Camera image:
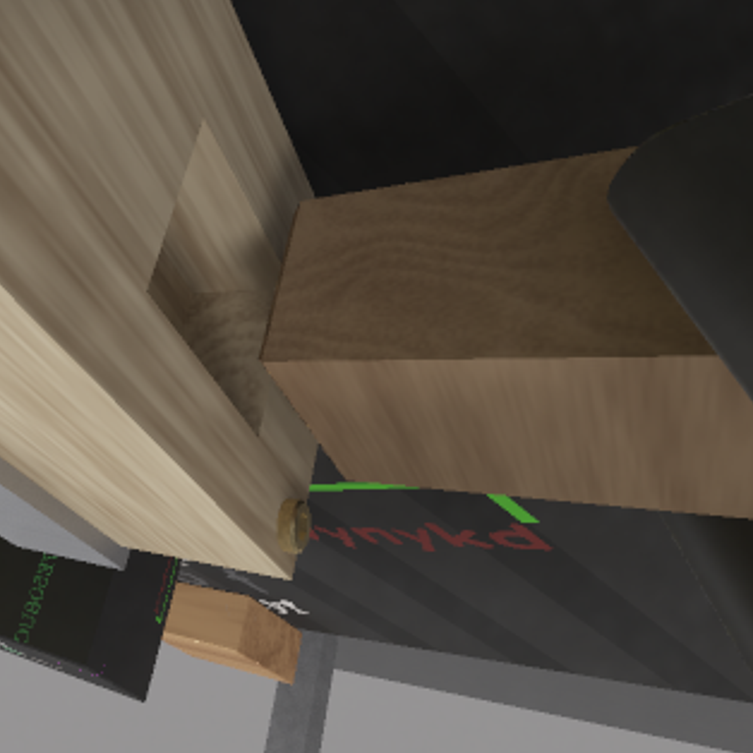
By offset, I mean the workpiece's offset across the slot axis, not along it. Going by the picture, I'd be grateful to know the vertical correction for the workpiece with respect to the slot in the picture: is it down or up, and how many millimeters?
Up, 7.2 mm
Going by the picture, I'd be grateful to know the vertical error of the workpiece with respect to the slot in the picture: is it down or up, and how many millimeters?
Down, 7.2 mm
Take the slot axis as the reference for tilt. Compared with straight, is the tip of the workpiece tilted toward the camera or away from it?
The tip is tilted 2° away from the camera.
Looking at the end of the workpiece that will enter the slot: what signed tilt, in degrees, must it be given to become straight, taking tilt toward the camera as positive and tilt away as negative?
2°
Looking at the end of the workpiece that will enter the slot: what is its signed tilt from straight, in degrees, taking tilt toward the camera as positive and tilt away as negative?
-2°
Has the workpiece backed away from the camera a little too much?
Yes
